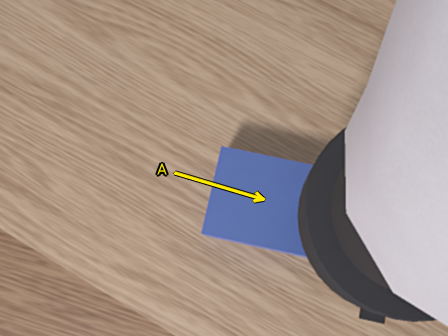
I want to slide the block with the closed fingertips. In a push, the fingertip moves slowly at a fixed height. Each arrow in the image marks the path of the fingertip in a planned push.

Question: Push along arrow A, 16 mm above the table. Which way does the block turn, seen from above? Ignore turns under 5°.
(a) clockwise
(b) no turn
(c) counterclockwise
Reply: b
